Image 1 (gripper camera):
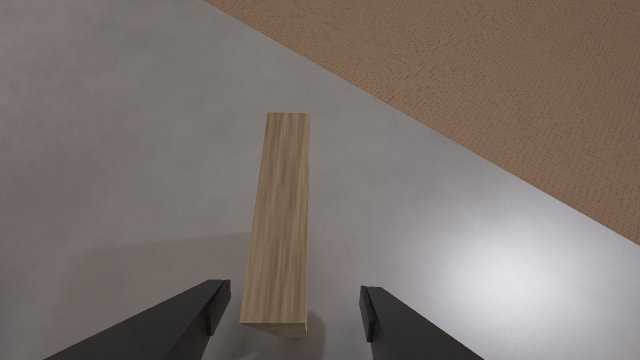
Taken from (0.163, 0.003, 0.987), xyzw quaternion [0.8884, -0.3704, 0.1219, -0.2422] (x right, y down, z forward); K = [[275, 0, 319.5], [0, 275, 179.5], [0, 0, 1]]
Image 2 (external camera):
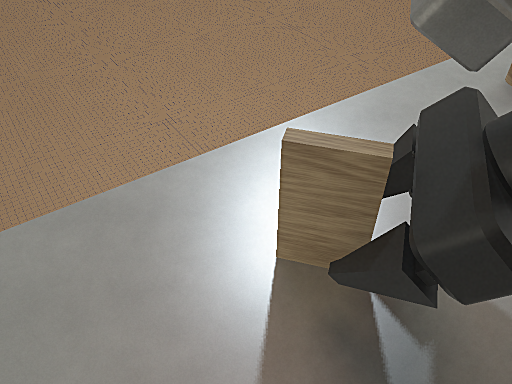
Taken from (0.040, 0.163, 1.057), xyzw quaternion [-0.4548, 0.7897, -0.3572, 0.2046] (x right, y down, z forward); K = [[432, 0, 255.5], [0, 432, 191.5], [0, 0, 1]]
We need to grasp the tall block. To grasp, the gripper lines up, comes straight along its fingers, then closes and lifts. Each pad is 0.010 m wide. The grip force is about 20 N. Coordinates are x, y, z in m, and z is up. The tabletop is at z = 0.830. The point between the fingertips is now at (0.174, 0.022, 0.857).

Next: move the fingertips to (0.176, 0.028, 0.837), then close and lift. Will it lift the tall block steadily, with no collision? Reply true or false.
true
